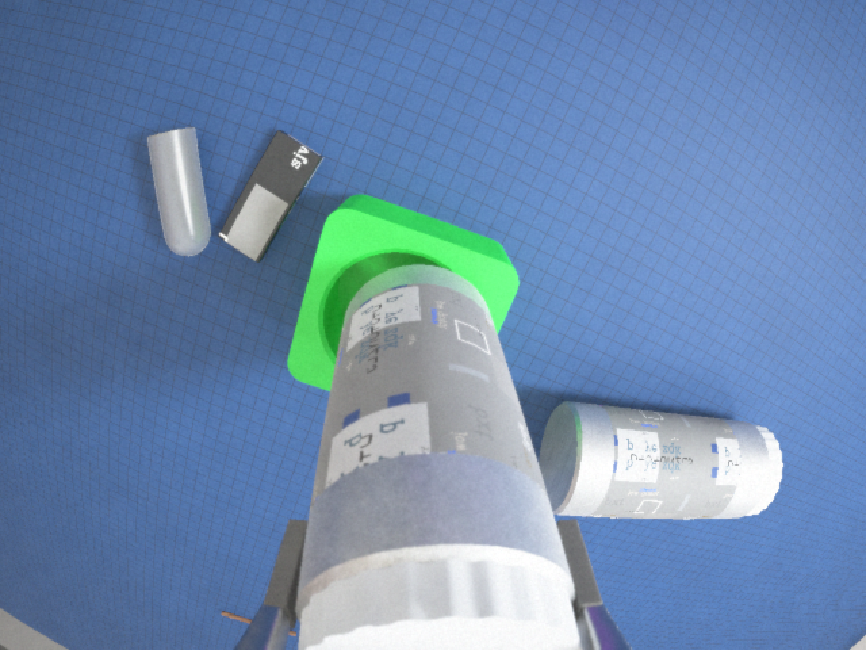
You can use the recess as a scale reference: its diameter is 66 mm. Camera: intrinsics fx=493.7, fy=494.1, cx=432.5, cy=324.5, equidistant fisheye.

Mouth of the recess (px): (396, 326)
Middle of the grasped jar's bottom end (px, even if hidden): (417, 331)
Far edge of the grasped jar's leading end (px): (409, 387)
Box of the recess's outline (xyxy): [323, 253, 471, 391]
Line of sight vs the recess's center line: 24 degrees
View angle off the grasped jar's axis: 30 degrees
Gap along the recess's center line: 0.0060 m
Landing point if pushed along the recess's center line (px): (418, 326)
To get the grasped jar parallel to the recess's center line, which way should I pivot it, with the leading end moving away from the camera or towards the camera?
Away
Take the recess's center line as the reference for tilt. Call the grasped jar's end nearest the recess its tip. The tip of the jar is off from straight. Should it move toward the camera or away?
away
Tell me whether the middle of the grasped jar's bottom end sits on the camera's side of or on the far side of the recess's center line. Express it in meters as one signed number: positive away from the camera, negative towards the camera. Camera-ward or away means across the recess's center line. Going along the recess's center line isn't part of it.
-0.0015
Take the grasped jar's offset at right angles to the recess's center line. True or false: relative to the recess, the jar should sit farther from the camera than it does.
True
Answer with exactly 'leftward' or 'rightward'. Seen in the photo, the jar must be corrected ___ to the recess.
leftward
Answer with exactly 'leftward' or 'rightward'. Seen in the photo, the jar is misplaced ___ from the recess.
rightward
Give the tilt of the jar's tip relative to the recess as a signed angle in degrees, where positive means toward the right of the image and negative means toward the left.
-4°
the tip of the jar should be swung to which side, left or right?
right
